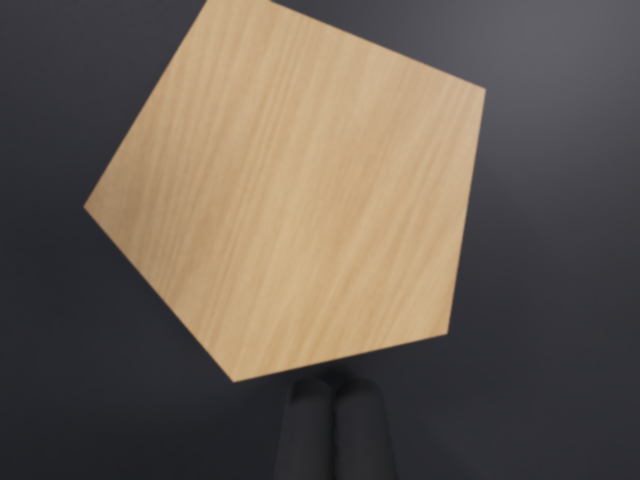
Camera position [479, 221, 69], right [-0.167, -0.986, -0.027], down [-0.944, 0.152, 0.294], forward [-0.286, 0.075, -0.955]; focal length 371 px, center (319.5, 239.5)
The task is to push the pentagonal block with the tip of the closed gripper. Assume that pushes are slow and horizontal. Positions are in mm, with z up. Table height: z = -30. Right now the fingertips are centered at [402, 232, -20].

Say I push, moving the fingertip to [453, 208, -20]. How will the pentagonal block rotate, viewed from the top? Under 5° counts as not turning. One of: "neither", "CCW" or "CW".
CCW
